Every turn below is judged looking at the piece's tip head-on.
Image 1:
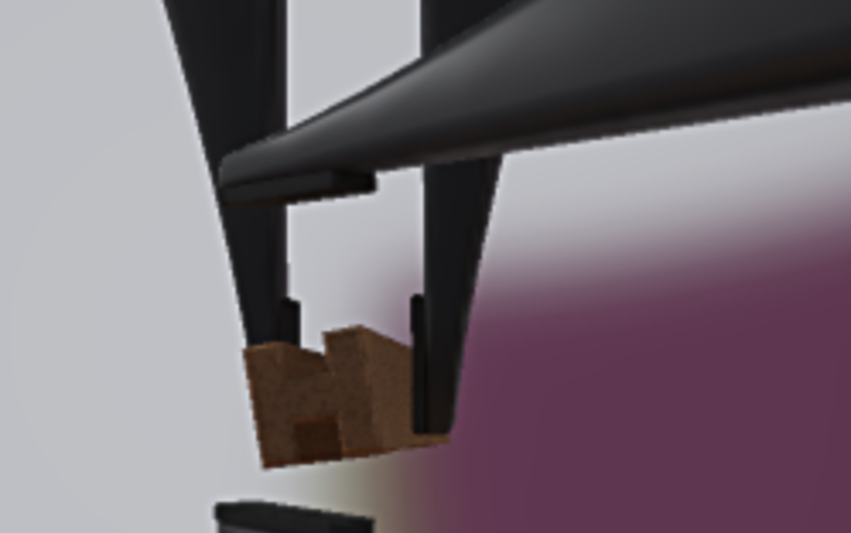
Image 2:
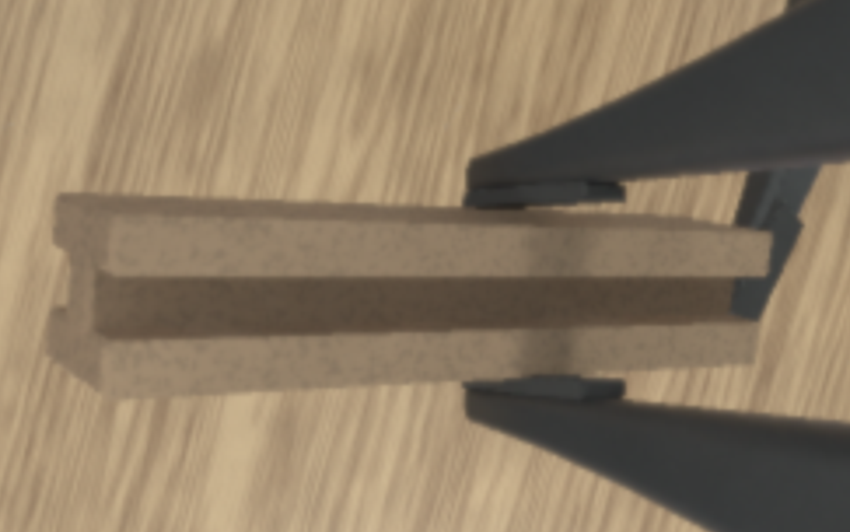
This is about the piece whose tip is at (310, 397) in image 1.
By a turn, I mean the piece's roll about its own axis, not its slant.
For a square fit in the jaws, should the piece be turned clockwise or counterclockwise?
Clockwise
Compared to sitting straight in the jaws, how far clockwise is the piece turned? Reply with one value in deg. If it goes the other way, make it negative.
-10
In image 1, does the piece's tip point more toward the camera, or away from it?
Toward
